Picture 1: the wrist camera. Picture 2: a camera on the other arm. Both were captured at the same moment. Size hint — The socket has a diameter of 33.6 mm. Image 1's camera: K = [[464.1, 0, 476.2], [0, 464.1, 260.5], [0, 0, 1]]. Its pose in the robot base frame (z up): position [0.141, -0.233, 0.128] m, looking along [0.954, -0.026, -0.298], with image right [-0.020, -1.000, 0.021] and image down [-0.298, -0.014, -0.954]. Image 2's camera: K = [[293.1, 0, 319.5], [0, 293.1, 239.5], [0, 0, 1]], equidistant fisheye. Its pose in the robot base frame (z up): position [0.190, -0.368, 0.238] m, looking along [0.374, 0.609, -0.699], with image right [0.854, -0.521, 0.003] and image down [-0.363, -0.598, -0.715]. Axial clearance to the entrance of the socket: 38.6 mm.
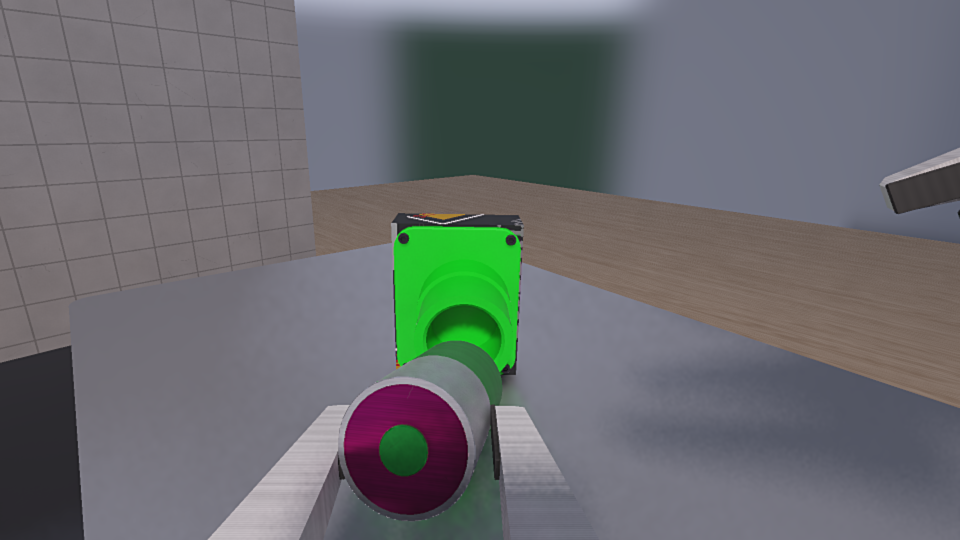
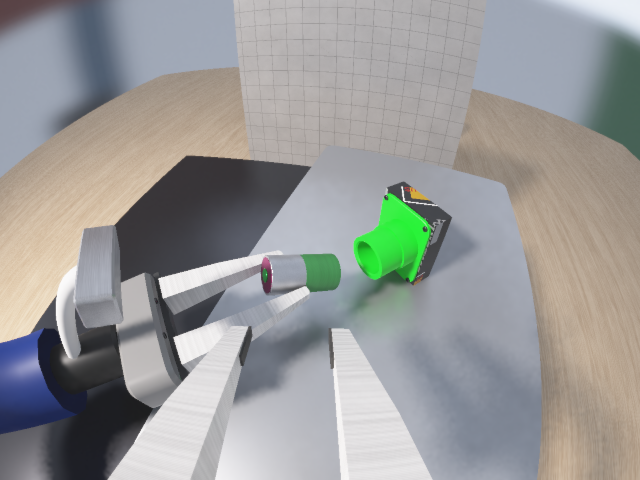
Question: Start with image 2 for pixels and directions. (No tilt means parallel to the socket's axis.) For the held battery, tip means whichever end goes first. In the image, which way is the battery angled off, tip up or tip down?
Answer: Tip down
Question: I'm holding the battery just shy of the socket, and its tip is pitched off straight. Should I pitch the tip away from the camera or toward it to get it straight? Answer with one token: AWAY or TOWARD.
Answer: TOWARD
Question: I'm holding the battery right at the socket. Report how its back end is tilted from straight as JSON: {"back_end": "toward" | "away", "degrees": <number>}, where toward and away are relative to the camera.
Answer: {"back_end": "toward", "degrees": 10}
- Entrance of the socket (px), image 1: (463, 342)
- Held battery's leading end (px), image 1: (456, 386)
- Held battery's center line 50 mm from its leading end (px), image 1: (417, 433)
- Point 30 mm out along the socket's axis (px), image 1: (463, 378)
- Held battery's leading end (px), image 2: (331, 271)
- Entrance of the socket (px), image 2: (366, 258)
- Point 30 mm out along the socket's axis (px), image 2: (340, 271)
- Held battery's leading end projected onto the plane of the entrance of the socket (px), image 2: (365, 255)
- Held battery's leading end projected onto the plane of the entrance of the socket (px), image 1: (458, 337)
